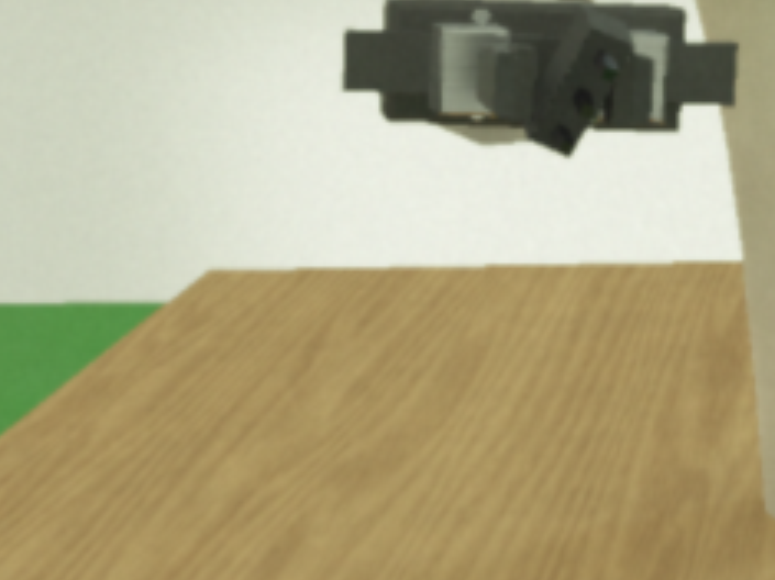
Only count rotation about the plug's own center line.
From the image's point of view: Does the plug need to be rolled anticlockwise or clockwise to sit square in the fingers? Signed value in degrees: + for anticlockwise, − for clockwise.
23
